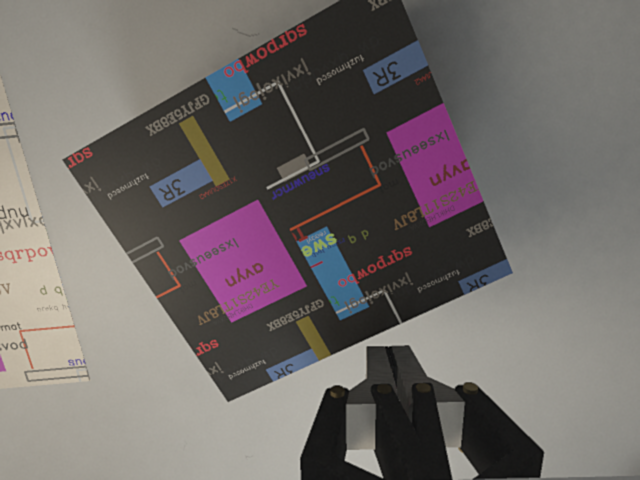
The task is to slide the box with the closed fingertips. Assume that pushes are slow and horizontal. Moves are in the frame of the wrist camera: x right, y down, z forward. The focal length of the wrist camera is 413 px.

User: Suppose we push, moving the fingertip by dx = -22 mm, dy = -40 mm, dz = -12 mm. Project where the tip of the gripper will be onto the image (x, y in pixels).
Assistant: (332, 267)

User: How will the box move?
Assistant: It slides along with almost no turn.
